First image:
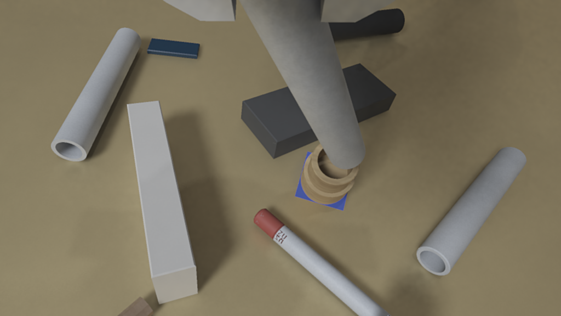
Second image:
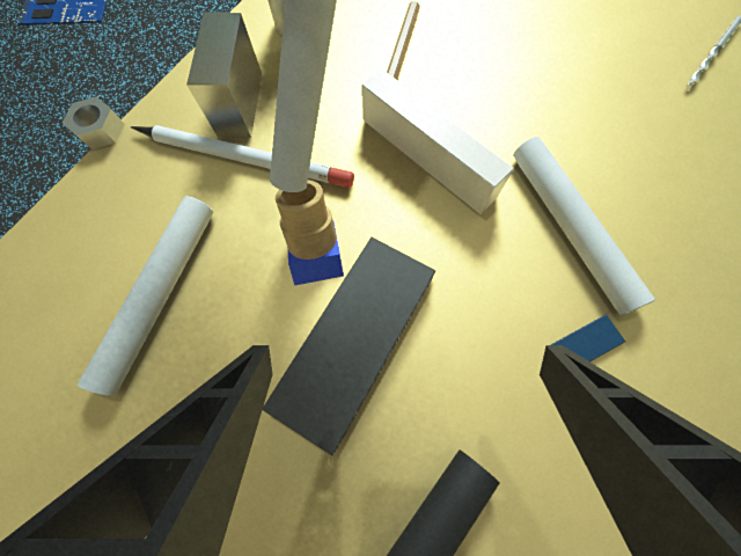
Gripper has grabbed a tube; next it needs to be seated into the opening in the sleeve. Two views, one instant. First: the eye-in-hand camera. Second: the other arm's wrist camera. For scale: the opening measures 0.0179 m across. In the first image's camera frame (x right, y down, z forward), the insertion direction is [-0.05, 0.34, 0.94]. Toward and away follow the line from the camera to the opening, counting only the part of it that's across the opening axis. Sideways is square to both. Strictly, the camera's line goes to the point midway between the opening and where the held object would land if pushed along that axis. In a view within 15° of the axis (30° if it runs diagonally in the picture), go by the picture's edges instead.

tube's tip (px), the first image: [346, 151]
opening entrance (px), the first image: [335, 161]
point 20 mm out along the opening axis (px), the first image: [344, 146]
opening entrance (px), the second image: [298, 193]
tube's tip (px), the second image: [288, 182]
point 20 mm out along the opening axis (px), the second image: [288, 158]
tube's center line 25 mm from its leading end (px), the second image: [294, 130]
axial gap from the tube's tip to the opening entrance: 9.3 mm
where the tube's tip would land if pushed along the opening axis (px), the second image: [293, 197]
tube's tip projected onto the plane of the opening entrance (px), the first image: [342, 158]
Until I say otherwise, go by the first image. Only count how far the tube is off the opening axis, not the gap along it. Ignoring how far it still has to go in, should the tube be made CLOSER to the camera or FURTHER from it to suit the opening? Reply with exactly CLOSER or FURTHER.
CLOSER
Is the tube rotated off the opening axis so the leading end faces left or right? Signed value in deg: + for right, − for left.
19
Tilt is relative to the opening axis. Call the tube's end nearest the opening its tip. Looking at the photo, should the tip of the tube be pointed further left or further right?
It should be pointed further left.
